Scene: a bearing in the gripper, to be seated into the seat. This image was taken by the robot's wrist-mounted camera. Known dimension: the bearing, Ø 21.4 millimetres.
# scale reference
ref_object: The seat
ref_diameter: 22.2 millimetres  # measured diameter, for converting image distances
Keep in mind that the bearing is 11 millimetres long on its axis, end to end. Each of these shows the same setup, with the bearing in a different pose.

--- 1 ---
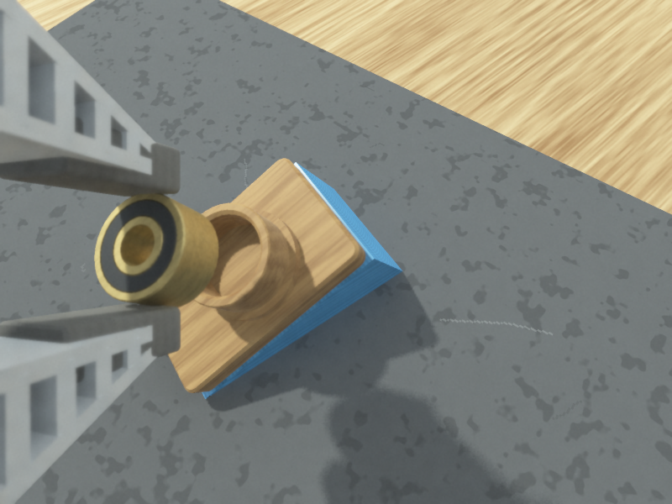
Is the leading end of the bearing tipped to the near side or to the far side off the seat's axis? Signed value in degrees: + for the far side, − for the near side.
0

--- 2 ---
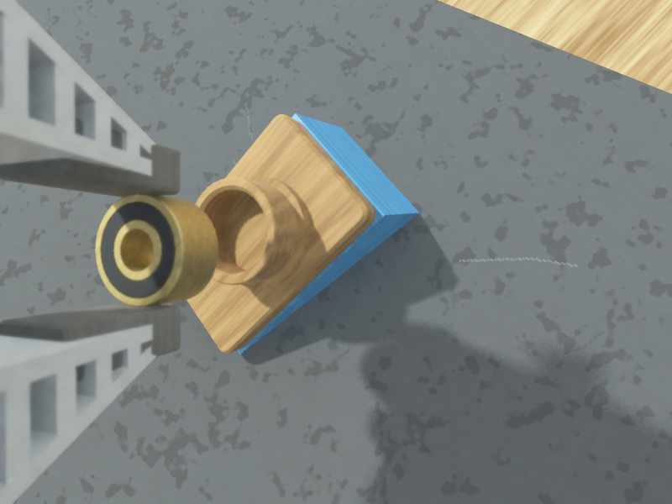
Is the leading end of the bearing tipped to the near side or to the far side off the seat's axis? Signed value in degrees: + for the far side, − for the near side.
4

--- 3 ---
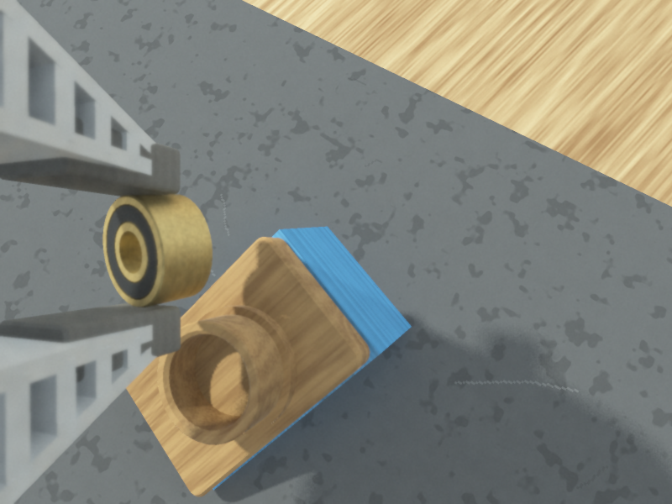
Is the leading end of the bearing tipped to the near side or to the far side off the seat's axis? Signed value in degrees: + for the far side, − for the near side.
-17

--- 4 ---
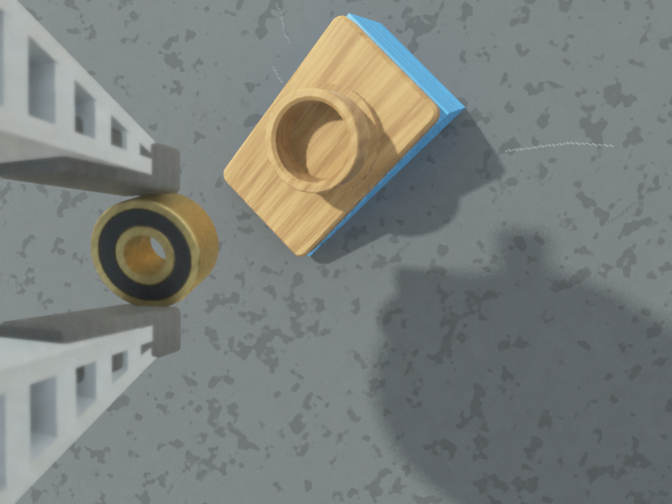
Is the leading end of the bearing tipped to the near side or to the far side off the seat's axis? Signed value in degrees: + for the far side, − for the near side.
16

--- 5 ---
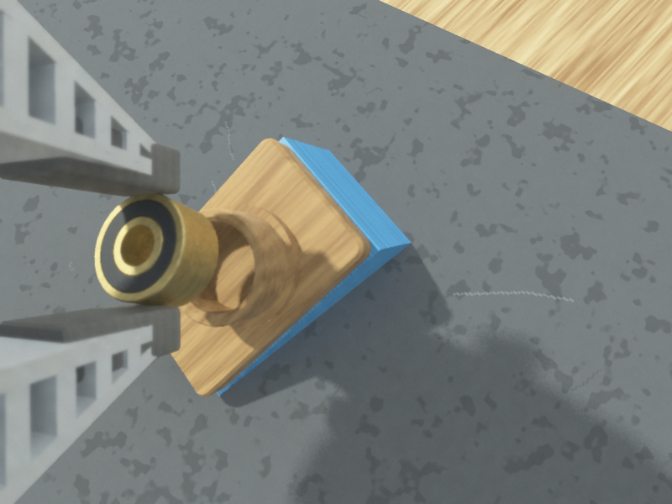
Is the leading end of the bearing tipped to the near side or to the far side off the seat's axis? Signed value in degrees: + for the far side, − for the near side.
1

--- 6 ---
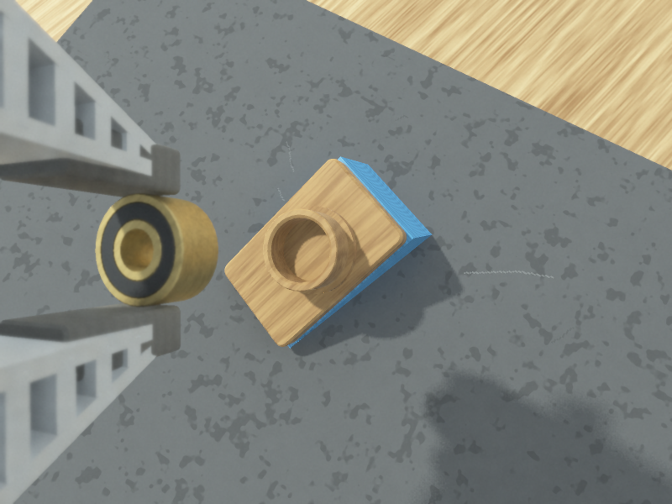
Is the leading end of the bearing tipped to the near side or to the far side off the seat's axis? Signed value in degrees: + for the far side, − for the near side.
0

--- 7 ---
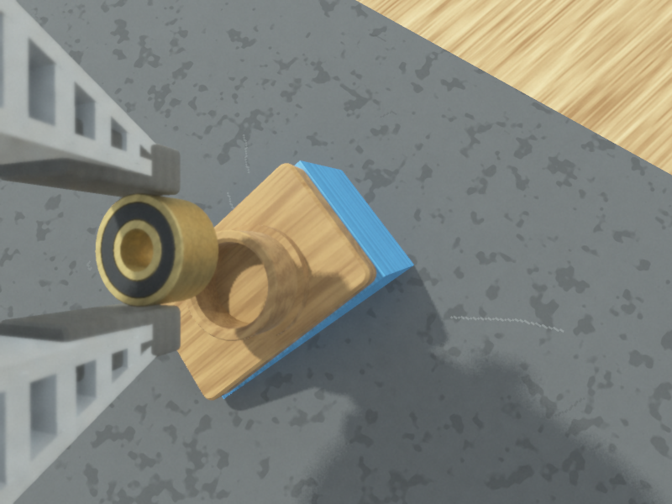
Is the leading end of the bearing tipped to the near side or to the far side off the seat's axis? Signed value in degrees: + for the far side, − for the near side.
0

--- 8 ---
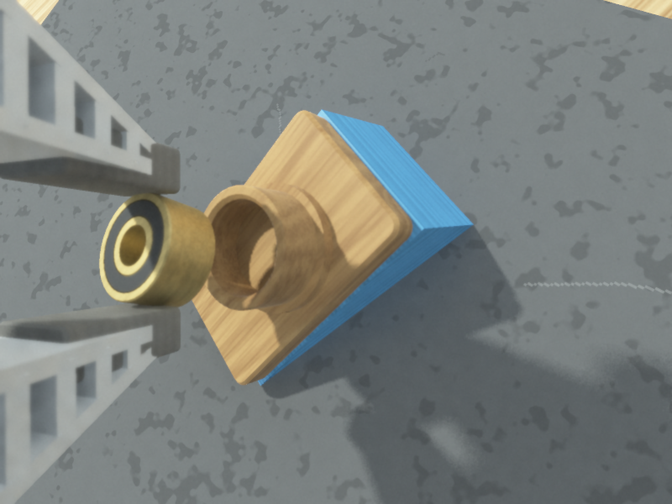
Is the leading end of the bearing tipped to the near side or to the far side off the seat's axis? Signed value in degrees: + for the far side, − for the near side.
2
